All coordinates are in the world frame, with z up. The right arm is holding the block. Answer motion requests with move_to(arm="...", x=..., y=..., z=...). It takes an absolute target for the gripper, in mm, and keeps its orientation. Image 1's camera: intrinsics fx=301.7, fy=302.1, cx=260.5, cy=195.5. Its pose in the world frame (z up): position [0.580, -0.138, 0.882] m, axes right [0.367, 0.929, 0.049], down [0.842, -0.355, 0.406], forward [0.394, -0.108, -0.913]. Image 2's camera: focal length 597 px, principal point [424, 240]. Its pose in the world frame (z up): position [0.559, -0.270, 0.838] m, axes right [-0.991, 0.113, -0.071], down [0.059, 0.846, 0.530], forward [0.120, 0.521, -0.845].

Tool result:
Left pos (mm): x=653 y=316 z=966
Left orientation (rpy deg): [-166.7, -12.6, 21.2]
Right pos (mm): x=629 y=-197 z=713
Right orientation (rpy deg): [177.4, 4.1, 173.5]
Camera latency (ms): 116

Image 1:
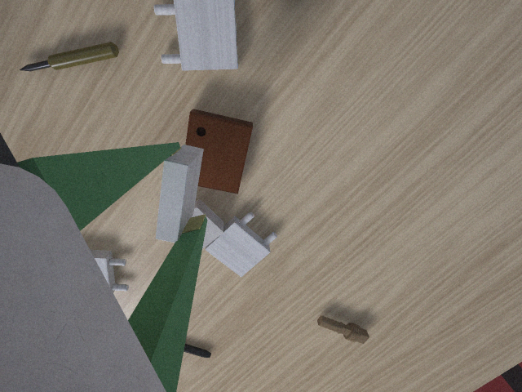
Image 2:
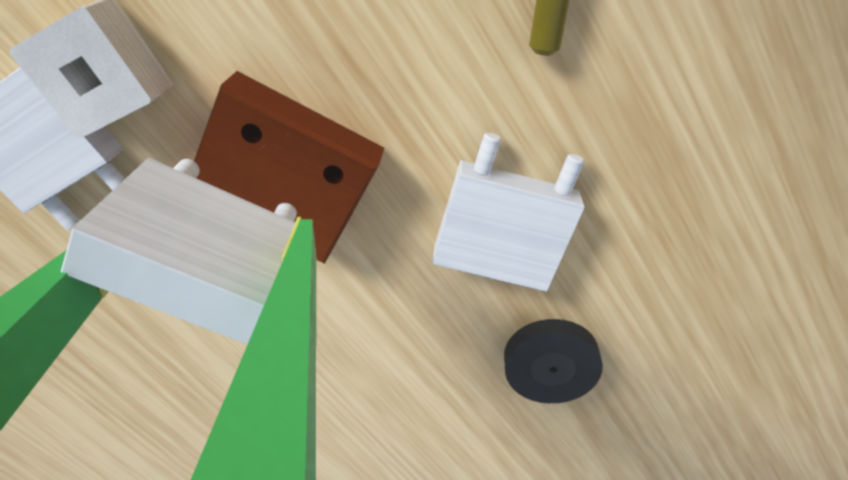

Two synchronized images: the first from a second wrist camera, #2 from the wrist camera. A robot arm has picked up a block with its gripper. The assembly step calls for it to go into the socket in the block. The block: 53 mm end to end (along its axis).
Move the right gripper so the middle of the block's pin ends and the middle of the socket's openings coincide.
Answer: move_to(arm="right", x=621, y=-195, z=683)
